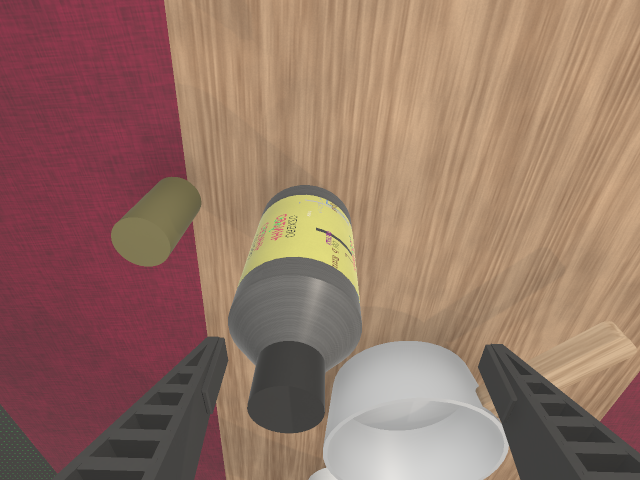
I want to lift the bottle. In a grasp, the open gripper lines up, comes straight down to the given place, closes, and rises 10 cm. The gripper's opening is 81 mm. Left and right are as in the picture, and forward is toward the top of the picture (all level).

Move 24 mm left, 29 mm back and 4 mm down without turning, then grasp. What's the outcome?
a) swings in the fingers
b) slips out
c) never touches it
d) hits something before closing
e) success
e

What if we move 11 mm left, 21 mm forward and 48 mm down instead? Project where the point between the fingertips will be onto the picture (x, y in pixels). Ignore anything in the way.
(321, 222)

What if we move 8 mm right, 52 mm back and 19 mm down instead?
(363, 399)

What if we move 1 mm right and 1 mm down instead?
(356, 349)

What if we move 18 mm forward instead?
(356, 310)

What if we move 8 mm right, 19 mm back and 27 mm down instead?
(366, 333)

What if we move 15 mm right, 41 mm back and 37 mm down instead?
(377, 351)

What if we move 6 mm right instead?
(371, 352)
